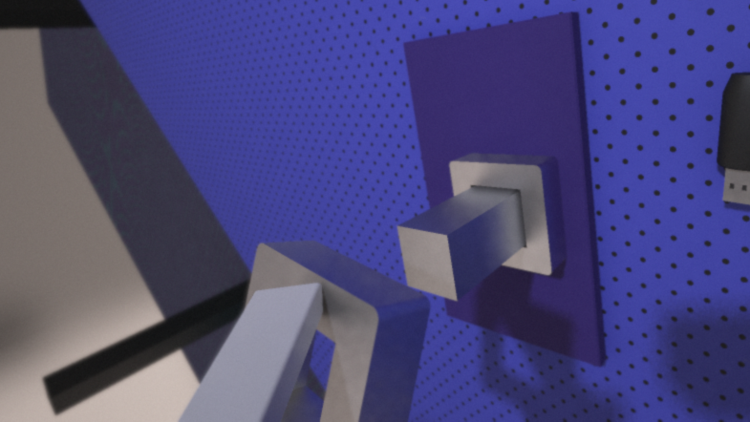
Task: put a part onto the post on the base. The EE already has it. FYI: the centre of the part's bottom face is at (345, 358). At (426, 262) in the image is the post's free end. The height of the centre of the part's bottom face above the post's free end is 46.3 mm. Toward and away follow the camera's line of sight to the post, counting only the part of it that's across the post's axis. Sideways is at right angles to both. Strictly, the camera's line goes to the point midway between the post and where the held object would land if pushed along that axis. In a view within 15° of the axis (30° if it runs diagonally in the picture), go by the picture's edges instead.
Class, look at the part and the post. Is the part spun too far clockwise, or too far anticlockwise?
clockwise

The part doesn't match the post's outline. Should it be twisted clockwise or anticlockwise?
anticlockwise

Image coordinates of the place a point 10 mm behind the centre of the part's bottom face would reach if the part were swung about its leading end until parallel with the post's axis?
(308, 385)

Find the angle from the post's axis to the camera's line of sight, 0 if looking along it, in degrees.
52 deg

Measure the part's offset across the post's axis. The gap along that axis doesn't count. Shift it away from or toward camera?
Away

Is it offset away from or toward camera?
Toward

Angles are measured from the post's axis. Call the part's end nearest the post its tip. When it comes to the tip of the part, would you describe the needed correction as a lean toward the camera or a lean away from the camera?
Toward

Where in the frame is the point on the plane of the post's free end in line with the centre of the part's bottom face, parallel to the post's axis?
(461, 271)

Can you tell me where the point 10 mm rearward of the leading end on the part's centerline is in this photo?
(308, 370)

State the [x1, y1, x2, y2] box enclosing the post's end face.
[397, 225, 457, 301]

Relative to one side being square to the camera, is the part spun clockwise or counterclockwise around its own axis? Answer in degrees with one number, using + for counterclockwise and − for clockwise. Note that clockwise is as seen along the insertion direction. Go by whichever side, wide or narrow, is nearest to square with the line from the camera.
-35

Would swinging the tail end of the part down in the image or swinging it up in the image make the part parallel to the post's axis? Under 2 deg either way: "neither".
Down

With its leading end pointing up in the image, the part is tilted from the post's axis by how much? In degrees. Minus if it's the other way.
-17
